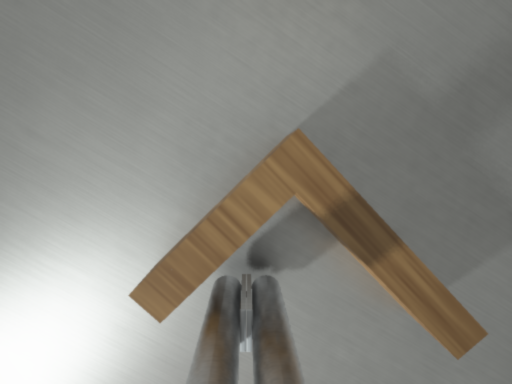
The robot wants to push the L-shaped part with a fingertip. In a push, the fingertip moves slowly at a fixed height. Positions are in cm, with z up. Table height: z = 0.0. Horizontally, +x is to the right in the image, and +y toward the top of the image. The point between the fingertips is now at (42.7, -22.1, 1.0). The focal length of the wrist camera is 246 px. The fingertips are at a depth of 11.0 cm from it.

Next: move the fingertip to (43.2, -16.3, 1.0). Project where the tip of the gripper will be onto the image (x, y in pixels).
(258, 159)

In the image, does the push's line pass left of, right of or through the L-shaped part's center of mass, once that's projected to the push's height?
Left of it

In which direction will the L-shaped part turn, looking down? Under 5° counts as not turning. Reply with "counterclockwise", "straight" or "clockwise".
clockwise

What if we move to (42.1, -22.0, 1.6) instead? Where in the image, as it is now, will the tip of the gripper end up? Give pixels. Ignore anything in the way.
(231, 296)
